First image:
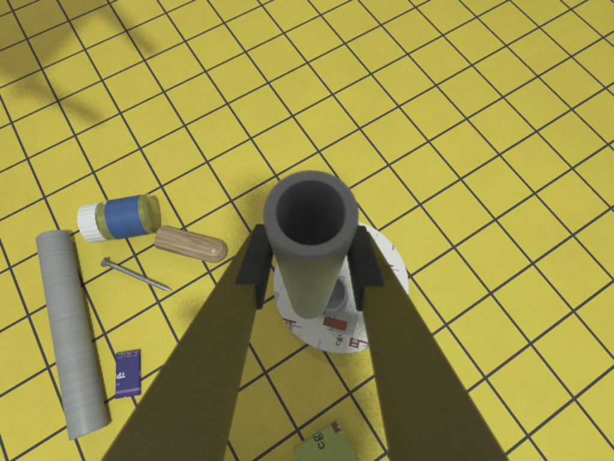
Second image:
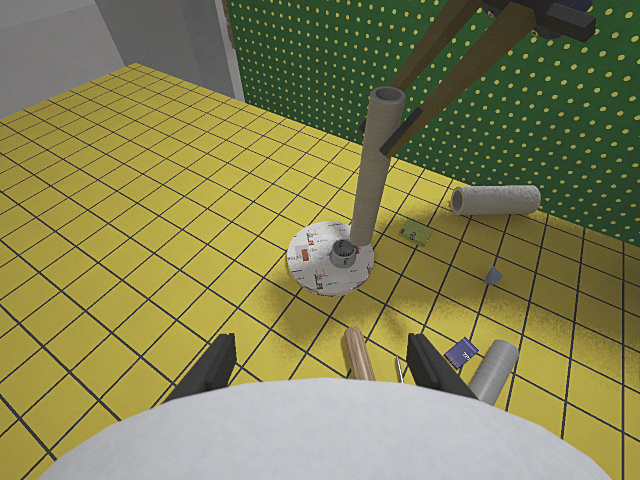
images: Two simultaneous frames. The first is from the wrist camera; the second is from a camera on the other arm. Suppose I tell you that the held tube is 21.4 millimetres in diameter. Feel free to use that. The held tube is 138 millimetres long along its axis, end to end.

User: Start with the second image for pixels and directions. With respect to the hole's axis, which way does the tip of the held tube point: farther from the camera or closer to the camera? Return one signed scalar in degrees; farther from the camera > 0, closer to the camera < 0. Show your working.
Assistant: If it were straight, the held tube would be seen about 39° from end-on
It's seen about 39° from end-on
Its back end leans 39 - 39 = 0°
=> 0
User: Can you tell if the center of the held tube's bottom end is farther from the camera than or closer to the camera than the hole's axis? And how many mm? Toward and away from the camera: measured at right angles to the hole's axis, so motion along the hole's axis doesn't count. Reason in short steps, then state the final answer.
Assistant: Tip at [360, 237], hole at [343, 248]
Gap along the axis ≈ 27.4 mm
Pushed straight in, it lands at [357, 254]
Its miss has a component of 3.6 px closer to the camera
Scale that way ≈ 0.78 px/mm
Offset = 3.6 / 0.78 = 4.6 mm
=> closer, 4.6 mm
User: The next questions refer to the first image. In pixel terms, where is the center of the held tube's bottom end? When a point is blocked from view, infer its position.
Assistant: [309, 300]
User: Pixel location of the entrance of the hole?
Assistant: [328, 291]
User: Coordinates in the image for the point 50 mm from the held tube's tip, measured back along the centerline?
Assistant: [309, 284]
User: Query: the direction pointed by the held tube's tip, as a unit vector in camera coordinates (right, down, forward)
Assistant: [0.00, 0.32, 0.95]
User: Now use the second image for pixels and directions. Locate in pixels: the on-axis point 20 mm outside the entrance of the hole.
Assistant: [345, 236]
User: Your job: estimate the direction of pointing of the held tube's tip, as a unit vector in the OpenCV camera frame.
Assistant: [-0.01, 0.61, 0.79]
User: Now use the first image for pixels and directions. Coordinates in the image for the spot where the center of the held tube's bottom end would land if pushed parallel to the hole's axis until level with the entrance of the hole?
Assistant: [309, 306]
